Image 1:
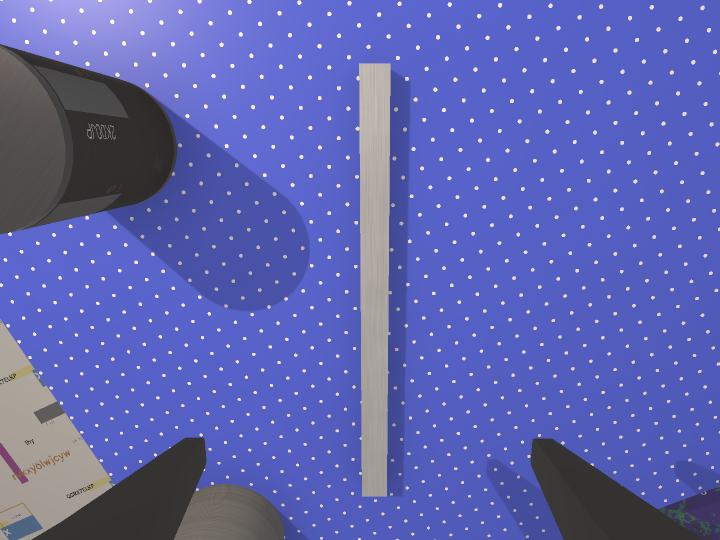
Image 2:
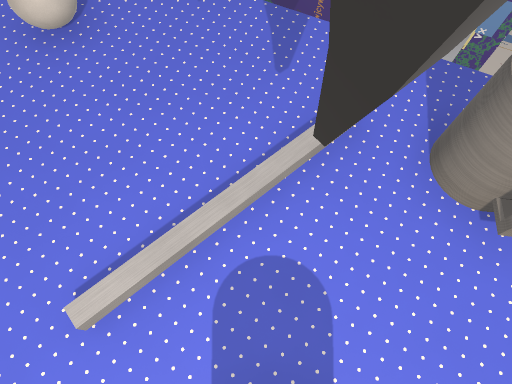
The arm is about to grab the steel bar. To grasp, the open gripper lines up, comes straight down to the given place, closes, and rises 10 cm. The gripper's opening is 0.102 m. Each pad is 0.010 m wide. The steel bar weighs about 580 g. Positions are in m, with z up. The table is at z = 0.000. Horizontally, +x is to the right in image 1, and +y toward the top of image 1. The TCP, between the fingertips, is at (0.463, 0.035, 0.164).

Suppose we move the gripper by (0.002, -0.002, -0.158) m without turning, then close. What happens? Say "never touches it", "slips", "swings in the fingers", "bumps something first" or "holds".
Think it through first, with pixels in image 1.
Open fingertips: (290, 301) and (450, 301)
Their height above the table: 0.006 m
Way in: clear.
The fingers overlap it by 0.010 m from their tips.
Width at the pads: 0.016 m
Once gripped, the pads press on it head-on.
Weight: about 580 g
Center of mass: (374, 300), 0.001 m horizontally from the middle of where it's gripped
The pads can hold that.
Answer: holds
